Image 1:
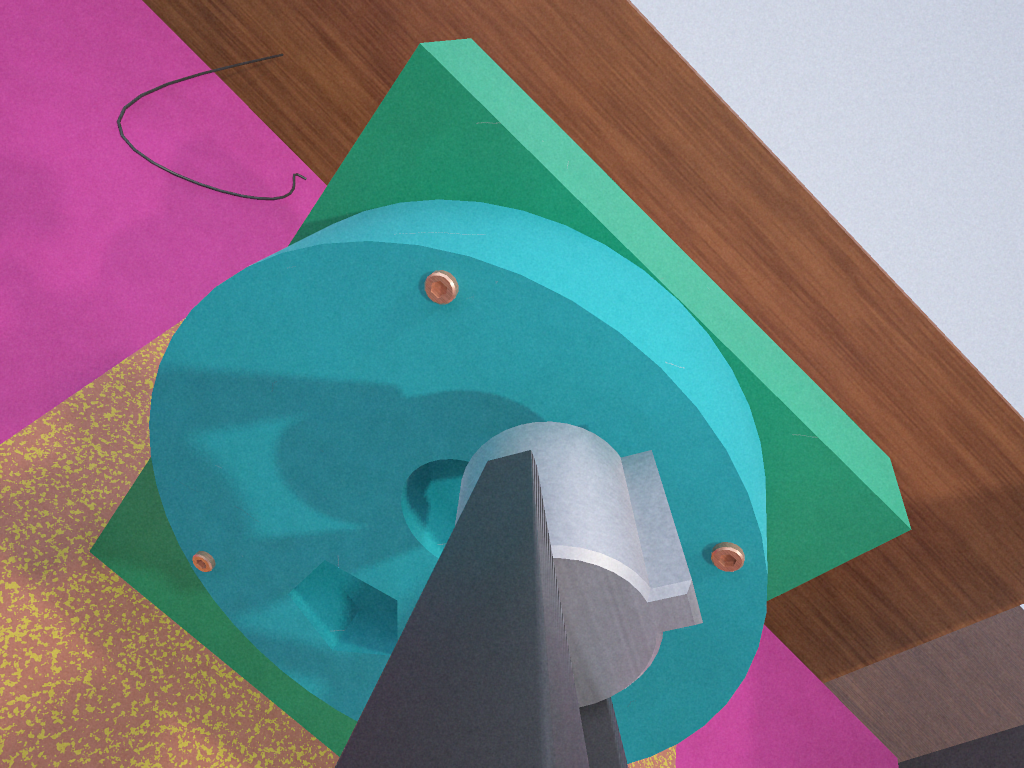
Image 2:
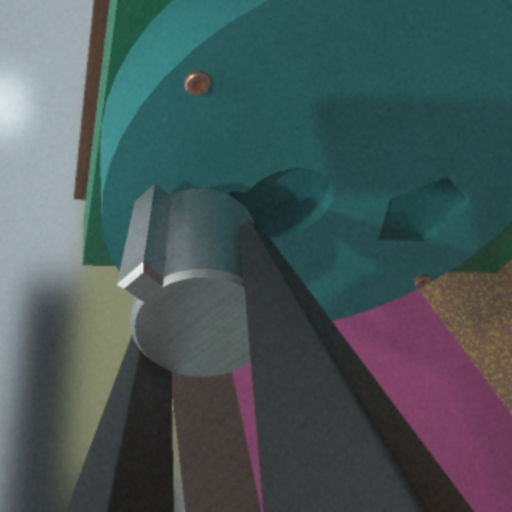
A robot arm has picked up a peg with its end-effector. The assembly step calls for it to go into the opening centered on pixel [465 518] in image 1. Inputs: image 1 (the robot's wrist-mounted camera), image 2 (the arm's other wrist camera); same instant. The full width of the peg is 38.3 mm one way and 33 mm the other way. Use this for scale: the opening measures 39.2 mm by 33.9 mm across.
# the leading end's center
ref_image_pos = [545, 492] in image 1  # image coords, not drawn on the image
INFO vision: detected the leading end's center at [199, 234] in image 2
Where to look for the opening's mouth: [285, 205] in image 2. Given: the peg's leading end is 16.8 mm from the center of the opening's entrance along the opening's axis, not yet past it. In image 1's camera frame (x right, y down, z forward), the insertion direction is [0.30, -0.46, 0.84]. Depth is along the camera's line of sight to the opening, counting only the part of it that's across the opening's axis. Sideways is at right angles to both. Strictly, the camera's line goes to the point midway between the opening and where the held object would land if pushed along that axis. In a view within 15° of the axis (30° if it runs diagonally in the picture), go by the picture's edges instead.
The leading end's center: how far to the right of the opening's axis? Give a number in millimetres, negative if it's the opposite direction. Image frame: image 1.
12.8

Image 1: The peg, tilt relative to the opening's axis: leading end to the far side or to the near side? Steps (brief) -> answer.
Leading end at [545, 492]
10 mm back along its center line: [546, 524]
If it were straight, that would be at [531, 524]
The difference has a component of 5.6 px to the near side
At about 4.13 px/mm, that's 5.6 / 4.13 = 1.4 mm
Its rear end leans asin(1.4 / 10) = 8° that way, so its leading end points to the far side
Final answer: Far side

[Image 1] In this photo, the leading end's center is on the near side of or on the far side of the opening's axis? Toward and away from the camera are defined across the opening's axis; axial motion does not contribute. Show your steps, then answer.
Image 1: leading end at [545, 492], opening at [465, 518]
Image 2: leading end at [199, 234], opening at [285, 205]
Let g be the gap along the axis, d the offset away from image 1's camera, and s the offset to the right in image 1
s ≈ 12.8 mm
In image 1 it looks -12.0 mm out along the axis: 0.7 g + 0.71 d - 0.04 s = -12.0
In image 2 it looks -26.7 mm across the axis (right is positive): 0.94 d + 0.33 s = -26.7
Solving: g = 17.0 mm, d = -32.9 mm
Final answer: Near side

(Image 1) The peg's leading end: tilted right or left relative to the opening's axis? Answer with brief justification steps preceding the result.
Leading end at [545, 492]
10 mm back along its center line: [546, 524]
If it were straight, that would be at [531, 524]
The difference has a component of 13.7 px right
At about 5.52 px/mm, that's 13.7 / 5.52 = 2.5 mm
Its rear end leans asin(2.5 / 10) = 14° that way, so its leading end points left
Final answer: Left

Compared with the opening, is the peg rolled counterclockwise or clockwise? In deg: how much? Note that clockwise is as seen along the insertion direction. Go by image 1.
32 deg clockwise

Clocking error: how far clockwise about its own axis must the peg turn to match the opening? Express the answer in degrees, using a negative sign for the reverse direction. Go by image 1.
-32
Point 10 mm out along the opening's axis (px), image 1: [449, 544]
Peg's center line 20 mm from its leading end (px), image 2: [201, 279]
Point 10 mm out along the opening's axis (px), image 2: [295, 226]
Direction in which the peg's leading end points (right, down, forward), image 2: [0.02, -0.45, 0.89]
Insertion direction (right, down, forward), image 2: [-0.15, -0.64, 0.76]
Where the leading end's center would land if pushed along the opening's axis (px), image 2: [190, 195]
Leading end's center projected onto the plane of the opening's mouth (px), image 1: [565, 446]

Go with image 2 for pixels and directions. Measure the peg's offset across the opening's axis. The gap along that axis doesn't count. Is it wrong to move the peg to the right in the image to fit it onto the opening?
No
